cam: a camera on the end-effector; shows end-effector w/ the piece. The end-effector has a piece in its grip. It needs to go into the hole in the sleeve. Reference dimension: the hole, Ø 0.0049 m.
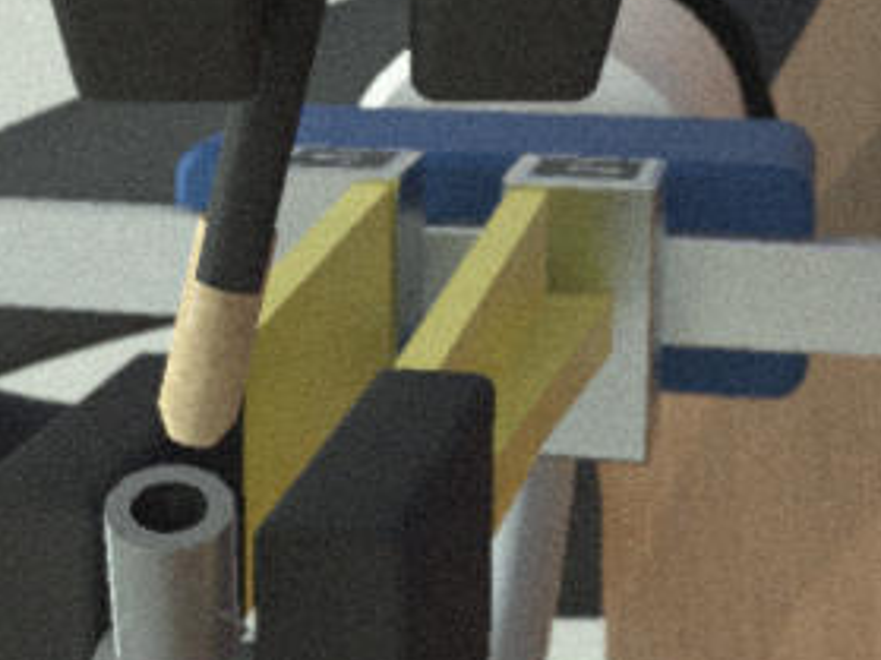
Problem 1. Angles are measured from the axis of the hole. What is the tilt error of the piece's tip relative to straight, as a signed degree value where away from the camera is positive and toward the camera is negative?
-15°

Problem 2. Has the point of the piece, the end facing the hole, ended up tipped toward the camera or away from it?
Toward the camera

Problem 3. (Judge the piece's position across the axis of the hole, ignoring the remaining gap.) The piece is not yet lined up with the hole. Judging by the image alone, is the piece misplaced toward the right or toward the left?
Toward the right

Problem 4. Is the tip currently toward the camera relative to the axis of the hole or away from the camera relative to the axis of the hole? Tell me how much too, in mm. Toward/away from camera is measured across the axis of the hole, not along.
Toward, 4 mm

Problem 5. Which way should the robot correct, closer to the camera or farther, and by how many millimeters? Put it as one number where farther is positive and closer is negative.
+4 mm

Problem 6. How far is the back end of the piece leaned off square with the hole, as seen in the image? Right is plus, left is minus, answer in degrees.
14°

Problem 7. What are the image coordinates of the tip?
(192, 435)

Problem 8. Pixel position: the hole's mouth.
(169, 506)

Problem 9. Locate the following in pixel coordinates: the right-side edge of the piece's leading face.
(216, 440)

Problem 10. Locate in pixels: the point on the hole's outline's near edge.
(170, 533)

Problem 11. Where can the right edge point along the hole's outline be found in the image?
(209, 504)

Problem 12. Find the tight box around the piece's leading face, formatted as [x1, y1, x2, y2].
[167, 425, 216, 446]

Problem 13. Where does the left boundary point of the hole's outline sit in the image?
(129, 509)

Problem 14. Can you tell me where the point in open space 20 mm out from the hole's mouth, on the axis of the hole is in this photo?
(153, 234)

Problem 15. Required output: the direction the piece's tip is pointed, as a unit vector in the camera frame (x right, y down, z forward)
[-0.22, 0.94, 0.26]

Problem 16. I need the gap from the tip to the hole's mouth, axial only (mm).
8 mm

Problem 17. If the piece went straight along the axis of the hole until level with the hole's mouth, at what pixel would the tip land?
(197, 545)

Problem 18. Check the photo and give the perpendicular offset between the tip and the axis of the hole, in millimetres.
4 mm
